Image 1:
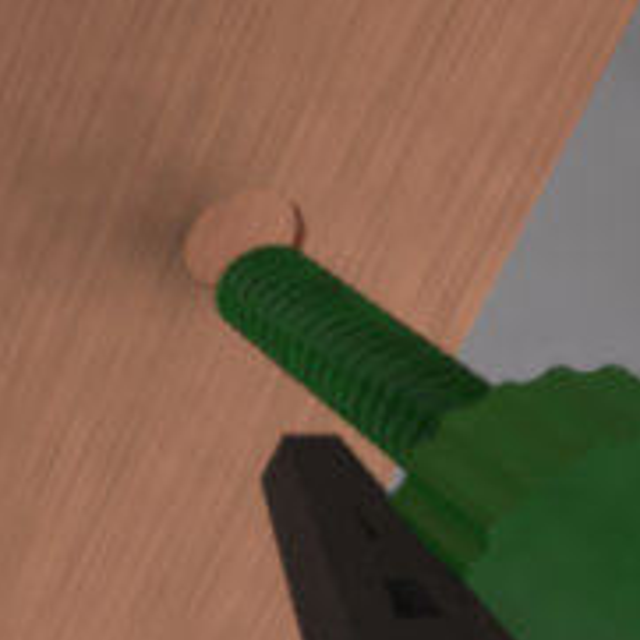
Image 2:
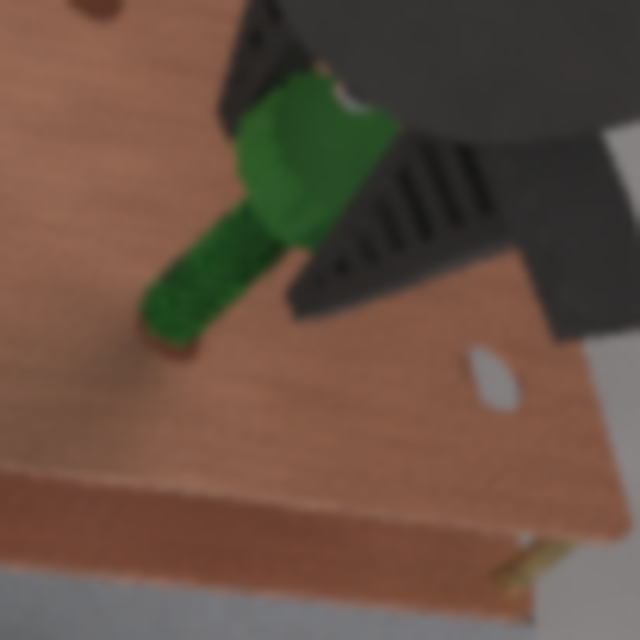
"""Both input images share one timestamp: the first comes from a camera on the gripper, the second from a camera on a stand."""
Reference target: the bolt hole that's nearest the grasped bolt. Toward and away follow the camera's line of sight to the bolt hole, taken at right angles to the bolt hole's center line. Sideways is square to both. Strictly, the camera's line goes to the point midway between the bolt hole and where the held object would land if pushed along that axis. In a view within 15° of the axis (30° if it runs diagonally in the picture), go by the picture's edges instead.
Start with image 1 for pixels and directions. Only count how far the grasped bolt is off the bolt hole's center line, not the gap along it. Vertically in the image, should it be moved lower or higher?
Higher

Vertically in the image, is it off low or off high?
Low

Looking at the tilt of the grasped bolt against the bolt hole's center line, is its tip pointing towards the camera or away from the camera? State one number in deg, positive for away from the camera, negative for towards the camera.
-1.4

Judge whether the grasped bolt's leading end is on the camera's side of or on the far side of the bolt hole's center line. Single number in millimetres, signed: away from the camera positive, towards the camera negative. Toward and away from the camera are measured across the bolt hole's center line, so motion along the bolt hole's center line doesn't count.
2.0
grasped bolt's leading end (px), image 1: (262, 286)
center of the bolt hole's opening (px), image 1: (245, 242)
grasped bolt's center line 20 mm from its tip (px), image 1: (409, 398)
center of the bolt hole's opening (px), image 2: (170, 326)
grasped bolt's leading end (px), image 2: (167, 315)
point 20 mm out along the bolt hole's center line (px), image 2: (250, 248)
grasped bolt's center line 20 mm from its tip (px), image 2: (249, 240)
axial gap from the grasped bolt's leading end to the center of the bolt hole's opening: 3.5 mm
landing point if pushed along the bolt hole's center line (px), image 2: (154, 329)
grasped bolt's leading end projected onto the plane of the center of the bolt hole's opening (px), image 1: (241, 269)

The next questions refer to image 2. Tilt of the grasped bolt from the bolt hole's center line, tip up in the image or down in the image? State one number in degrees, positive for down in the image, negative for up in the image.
-1.4
